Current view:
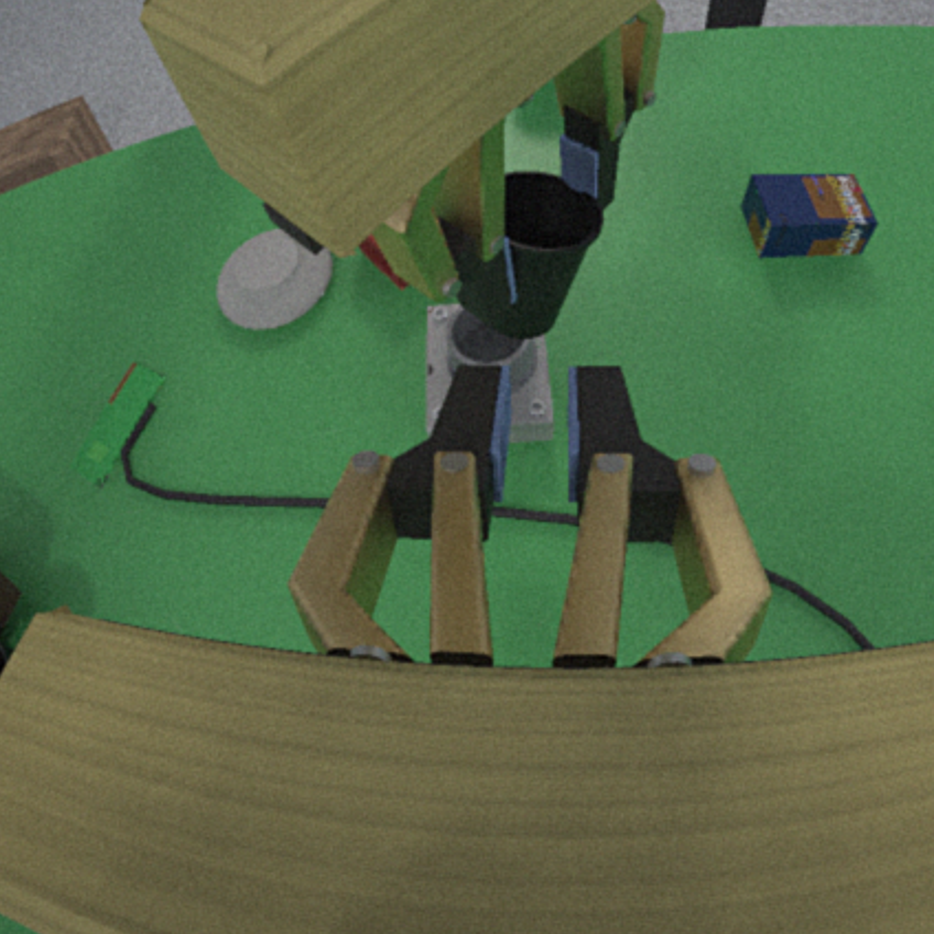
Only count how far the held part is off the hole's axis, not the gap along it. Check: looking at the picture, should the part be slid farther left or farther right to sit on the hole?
Farther left

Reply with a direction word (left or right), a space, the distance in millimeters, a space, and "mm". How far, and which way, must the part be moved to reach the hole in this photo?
left 11.1 mm

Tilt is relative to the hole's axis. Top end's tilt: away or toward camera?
away

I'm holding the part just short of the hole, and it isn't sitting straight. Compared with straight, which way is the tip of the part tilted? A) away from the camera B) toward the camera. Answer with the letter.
B

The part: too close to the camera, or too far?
Too close

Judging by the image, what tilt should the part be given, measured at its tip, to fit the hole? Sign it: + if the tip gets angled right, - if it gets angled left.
10°
